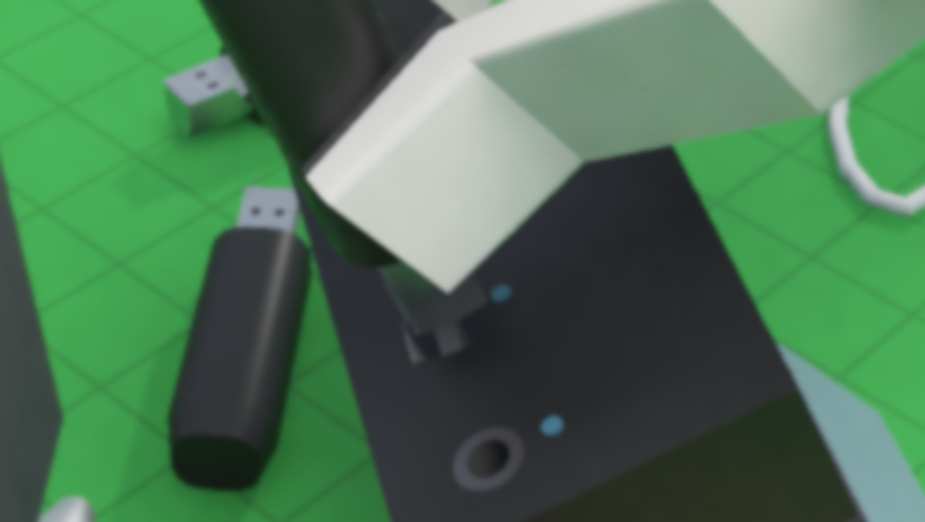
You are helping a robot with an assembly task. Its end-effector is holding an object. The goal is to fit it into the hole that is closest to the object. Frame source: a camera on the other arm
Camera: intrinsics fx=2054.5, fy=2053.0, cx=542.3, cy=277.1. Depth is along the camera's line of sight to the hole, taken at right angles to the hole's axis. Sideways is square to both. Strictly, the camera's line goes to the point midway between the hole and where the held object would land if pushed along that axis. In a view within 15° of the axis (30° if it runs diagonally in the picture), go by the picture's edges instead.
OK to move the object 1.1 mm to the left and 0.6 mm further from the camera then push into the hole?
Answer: No. Tilt the object's tail end 5° to the left and 5° nearer to the camera, pivoting on its leading end. Twist it 13° clockwise, as seen from its tail end. Then make that move, and push it straight in.
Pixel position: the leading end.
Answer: (440, 303)
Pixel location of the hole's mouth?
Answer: (441, 324)
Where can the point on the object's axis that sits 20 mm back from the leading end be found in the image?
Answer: (364, 152)
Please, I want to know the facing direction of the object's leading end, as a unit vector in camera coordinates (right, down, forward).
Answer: [0.32, 0.70, 0.63]
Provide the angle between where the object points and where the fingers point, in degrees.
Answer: 69°
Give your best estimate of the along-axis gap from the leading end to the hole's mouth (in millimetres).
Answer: 3.1 mm
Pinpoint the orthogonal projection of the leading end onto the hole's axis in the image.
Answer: (429, 305)
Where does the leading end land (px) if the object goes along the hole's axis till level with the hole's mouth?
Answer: (453, 322)
